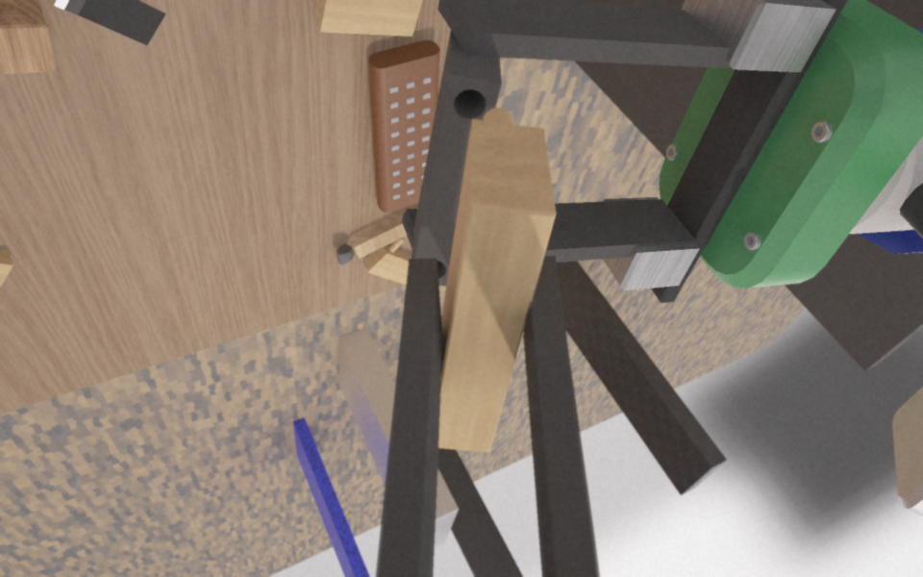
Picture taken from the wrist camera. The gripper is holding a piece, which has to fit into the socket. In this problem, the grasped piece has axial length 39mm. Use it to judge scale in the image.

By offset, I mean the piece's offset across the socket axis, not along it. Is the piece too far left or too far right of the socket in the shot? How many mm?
Right, 7 mm

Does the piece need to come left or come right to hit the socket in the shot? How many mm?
Left, 7 mm

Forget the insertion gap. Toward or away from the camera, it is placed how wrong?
Too far away from the camera

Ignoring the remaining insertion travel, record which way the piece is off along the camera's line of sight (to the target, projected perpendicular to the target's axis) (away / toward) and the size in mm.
Away, 2 mm

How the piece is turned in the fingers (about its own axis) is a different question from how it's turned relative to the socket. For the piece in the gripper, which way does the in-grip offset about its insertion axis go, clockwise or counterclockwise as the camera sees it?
clockwise

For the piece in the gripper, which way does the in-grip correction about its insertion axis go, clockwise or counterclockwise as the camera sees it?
counterclockwise

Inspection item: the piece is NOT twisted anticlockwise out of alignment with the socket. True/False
False

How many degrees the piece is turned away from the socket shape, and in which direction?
4° counterclockwise
